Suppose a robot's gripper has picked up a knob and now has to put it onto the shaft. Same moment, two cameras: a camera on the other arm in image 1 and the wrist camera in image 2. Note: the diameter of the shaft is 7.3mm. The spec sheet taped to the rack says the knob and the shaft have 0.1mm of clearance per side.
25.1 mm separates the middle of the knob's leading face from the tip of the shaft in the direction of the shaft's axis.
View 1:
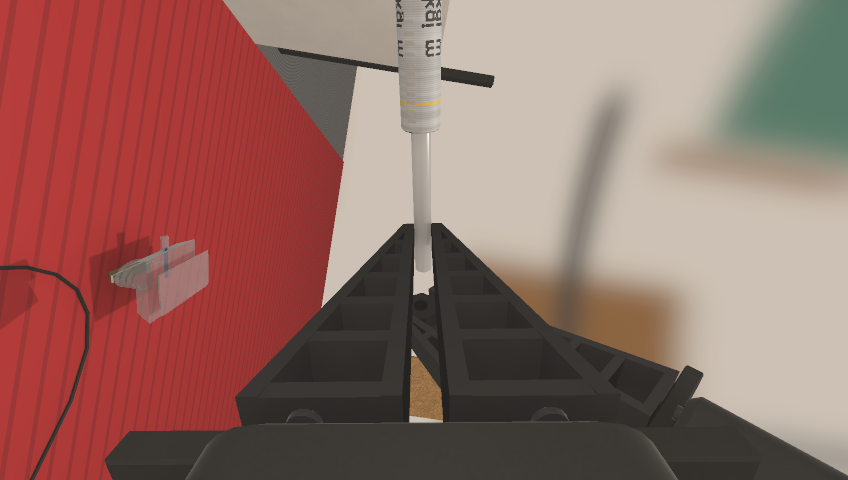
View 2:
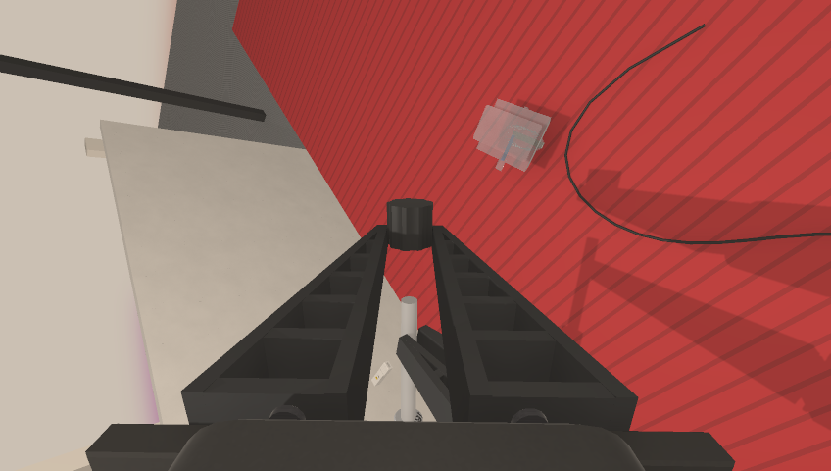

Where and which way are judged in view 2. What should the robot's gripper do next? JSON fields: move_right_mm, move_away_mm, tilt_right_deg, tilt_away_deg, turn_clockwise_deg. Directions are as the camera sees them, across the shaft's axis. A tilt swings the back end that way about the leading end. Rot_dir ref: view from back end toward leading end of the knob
{"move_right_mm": 0.0, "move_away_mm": -2.4, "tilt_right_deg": 0, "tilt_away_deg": 0, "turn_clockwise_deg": 0}
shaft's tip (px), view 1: [423, 267]
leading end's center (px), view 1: [420, 305]
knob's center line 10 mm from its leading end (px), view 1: [421, 319]
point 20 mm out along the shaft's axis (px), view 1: [424, 300]
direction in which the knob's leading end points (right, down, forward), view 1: [-0.03, -0.83, -0.55]
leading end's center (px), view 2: [410, 244]
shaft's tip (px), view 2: [409, 300]
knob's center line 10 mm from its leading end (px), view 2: [410, 221]
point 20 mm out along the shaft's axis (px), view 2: [409, 257]
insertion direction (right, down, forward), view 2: [-0.01, 0.95, 0.30]
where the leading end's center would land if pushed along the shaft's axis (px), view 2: [409, 297]
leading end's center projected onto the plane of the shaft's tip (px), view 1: [419, 265]
